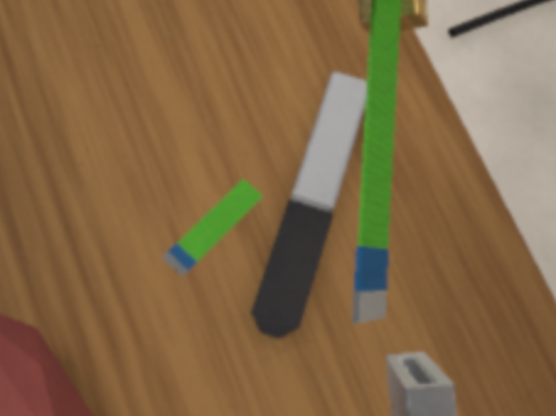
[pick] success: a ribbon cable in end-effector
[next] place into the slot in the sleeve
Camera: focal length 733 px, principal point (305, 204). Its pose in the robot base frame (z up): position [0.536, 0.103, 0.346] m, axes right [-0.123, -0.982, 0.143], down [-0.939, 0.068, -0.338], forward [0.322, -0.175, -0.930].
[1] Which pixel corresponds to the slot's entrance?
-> (415, 368)
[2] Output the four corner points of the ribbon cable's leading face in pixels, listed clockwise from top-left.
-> (352, 322), (379, 316), (385, 317), (358, 323)
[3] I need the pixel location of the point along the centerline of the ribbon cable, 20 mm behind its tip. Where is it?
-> (377, 176)
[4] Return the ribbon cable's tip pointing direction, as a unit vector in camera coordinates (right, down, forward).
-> [-0.06, 1.00, -0.07]
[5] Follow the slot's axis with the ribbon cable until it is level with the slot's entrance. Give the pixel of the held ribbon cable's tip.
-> (371, 334)
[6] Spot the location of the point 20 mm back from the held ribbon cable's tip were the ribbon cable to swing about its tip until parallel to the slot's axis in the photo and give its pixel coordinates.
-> (357, 176)
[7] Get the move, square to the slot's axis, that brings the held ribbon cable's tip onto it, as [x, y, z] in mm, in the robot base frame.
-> [-7.6, 2.0, 24.3]
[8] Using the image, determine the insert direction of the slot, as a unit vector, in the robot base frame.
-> [-0.96, -0.01, -0.30]
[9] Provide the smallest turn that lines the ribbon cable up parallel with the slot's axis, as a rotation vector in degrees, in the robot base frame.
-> [-3, -1, 8]
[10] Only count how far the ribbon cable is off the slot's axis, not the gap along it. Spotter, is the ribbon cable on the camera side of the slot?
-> No
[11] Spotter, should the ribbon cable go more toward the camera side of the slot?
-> Yes
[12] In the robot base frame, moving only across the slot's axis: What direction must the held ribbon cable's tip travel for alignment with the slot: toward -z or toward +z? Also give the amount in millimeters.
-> 24.3 mm +z
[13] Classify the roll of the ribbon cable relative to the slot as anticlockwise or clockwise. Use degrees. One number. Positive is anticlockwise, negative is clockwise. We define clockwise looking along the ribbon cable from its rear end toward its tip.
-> -21
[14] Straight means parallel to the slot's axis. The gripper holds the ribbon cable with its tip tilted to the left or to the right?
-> The tip is tilted to the left.
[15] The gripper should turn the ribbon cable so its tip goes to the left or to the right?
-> So the tip goes to the right.
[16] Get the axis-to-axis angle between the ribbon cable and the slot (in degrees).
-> 9
